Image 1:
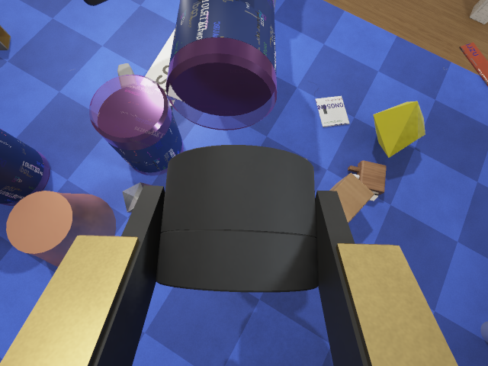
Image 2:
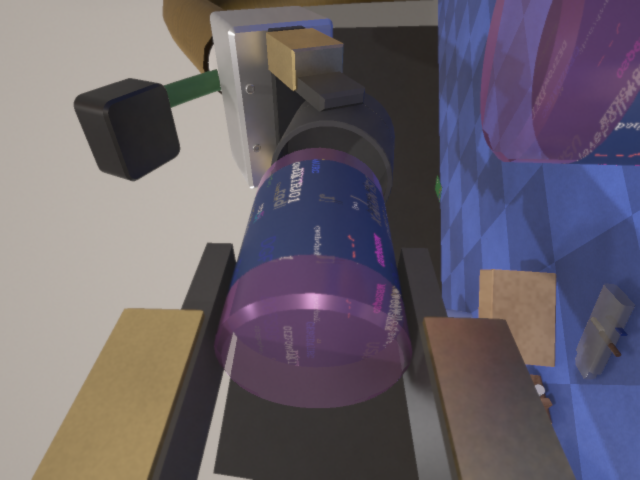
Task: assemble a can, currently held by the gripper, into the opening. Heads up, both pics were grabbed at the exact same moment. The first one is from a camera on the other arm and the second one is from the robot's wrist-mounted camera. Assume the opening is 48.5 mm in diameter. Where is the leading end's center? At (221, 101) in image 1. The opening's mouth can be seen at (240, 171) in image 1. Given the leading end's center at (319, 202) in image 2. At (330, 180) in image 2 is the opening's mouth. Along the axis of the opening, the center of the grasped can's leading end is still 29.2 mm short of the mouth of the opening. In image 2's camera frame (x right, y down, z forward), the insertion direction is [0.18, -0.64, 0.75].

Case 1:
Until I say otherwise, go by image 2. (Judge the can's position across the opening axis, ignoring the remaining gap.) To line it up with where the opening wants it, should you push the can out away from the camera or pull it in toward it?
Push out

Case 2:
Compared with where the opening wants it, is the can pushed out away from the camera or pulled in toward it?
Pulled in

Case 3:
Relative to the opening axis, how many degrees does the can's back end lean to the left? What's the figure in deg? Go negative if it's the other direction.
-8

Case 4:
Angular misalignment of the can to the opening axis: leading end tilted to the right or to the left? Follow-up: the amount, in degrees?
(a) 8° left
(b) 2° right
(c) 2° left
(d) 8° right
a

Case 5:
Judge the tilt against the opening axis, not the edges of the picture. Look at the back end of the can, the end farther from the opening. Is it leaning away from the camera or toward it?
Toward it

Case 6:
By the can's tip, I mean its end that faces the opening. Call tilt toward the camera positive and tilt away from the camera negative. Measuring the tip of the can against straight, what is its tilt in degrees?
-2°

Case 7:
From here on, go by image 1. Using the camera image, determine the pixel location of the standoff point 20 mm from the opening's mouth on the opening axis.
(242, 122)

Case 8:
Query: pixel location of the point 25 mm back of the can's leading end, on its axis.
(224, 56)

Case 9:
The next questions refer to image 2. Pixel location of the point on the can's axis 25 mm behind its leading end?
(317, 249)

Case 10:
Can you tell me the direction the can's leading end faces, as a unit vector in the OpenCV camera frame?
[0.03, -0.65, 0.76]

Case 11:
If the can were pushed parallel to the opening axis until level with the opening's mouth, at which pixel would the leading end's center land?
(331, 162)

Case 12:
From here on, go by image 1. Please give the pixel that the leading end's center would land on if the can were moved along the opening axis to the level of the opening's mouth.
(217, 171)

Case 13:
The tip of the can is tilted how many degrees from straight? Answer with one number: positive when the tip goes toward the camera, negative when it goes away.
+9°

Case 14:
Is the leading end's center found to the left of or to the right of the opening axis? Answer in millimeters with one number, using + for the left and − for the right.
8.6

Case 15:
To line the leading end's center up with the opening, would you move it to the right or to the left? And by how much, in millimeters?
right, 8.6 mm
